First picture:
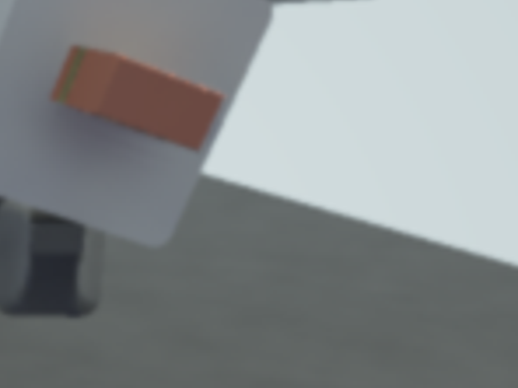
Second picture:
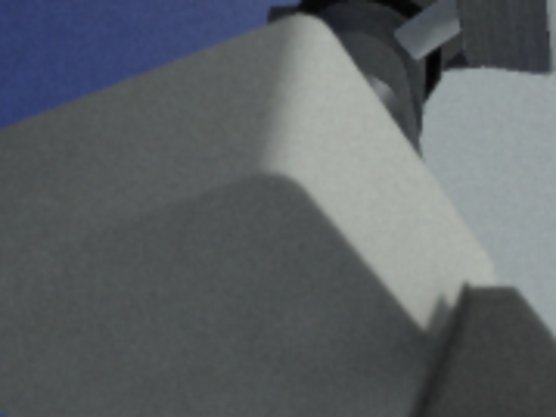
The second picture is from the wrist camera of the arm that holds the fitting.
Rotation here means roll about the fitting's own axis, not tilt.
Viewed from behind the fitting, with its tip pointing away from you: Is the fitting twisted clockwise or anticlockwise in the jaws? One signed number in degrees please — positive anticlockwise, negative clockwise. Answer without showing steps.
+19
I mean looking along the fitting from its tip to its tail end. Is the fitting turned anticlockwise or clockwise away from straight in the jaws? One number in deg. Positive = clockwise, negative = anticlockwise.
+19
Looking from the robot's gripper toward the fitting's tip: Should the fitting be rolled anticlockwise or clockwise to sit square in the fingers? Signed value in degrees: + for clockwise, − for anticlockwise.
+19
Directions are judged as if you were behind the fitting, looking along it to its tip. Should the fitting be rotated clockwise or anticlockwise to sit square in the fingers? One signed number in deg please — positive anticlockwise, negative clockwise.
-19
